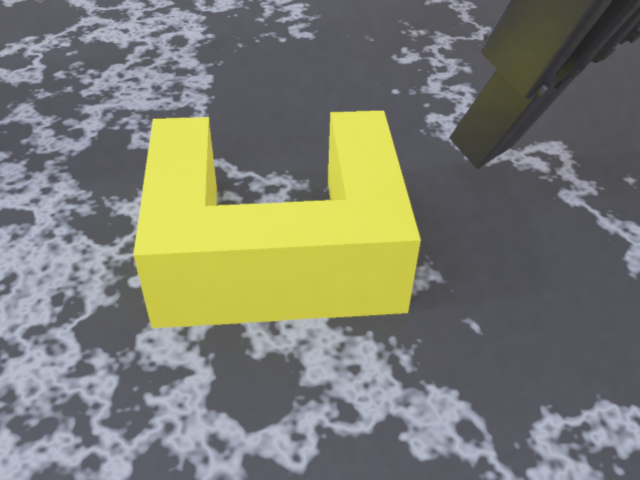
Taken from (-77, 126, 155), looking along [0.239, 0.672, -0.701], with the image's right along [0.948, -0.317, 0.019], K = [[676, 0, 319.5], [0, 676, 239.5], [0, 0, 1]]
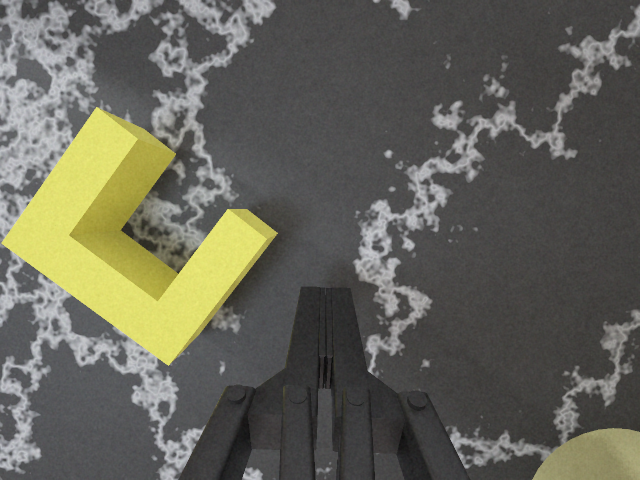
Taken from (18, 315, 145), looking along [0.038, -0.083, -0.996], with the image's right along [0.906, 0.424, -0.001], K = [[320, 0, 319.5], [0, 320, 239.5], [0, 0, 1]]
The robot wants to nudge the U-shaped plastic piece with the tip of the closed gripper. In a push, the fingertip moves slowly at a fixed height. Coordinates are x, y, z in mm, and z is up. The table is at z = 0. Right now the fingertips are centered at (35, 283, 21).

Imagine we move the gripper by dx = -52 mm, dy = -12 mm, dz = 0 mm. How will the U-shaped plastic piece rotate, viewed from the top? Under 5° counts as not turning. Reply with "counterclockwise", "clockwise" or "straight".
straight
